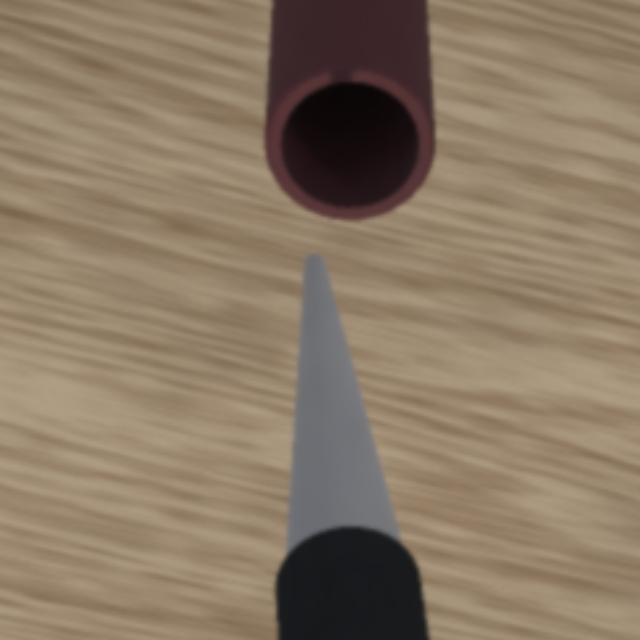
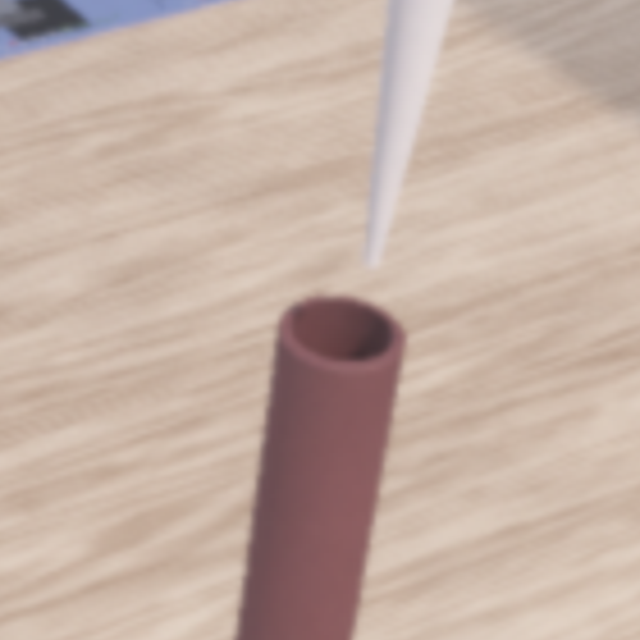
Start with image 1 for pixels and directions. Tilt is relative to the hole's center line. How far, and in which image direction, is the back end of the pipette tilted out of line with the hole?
3° to the right

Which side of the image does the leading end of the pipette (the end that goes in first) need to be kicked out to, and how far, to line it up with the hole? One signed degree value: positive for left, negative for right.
-3°

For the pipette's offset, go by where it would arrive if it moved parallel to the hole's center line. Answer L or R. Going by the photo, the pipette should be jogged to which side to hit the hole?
R

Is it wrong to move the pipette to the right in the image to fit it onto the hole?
No

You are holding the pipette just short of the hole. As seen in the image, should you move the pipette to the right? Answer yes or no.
Yes

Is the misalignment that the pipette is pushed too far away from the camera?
Yes
